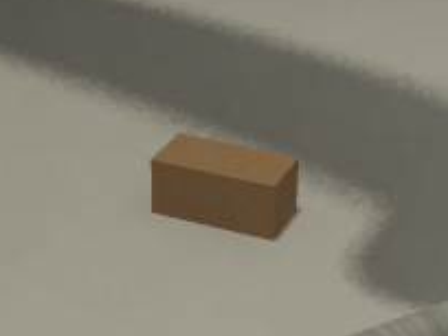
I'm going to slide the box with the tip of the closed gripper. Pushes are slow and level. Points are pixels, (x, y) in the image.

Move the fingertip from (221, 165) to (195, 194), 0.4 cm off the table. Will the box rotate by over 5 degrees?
Yes
